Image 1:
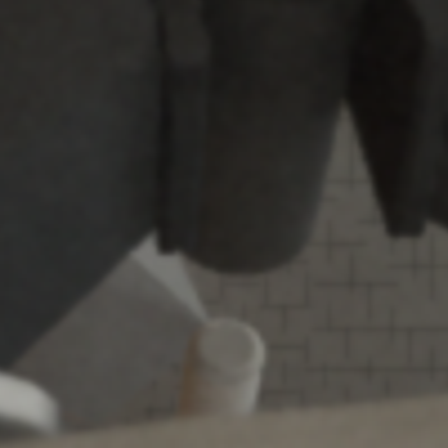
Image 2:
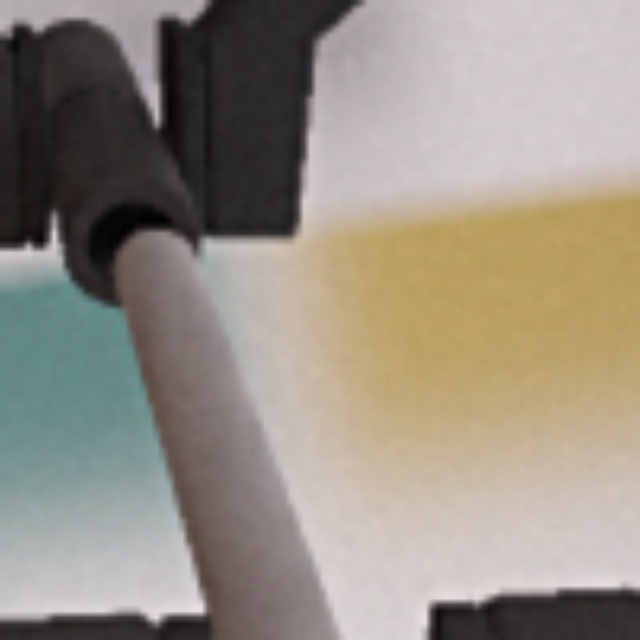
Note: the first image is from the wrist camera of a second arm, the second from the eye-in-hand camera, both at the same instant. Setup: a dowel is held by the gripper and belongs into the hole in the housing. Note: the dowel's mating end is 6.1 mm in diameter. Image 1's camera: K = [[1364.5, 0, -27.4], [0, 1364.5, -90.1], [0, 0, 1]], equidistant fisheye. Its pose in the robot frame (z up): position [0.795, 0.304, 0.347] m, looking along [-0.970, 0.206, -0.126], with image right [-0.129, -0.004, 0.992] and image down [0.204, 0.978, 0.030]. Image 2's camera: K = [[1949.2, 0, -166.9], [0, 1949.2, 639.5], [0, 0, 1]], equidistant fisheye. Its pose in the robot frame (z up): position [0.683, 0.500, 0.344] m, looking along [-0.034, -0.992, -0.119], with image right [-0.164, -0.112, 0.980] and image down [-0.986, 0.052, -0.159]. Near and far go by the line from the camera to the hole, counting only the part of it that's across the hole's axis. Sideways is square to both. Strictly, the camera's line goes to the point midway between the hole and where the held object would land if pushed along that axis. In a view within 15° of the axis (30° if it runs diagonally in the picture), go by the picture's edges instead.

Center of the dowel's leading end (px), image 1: (227, 346)
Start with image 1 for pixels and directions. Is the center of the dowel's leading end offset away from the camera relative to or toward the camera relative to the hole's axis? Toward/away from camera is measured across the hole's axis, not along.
Toward
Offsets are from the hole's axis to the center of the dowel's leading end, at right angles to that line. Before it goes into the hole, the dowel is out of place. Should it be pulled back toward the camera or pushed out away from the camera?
Pushed out
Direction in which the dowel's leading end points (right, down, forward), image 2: [0.03, -0.52, 0.86]
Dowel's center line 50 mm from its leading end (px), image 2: (268, 611)
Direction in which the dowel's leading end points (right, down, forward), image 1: [-0.05, -0.76, -0.64]
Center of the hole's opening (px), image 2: (132, 245)
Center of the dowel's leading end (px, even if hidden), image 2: (153, 265)
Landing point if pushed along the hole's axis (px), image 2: (133, 208)
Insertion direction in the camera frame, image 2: [0.03, -0.52, 0.86]
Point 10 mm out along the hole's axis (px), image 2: (147, 289)
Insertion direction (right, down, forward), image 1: [-0.05, -0.76, -0.64]
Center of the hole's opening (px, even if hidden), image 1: (237, 213)
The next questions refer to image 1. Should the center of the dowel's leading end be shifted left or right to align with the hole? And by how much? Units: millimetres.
Left, 0.9 mm
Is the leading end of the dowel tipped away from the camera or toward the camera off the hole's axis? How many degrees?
0°
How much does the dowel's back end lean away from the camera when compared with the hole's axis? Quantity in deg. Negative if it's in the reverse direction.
0
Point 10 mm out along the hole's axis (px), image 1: (224, 290)
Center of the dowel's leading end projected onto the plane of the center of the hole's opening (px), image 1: (244, 248)
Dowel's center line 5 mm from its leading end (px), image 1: (220, 378)
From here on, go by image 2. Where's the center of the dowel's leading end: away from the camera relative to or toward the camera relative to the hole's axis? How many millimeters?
Toward, 2.9 mm
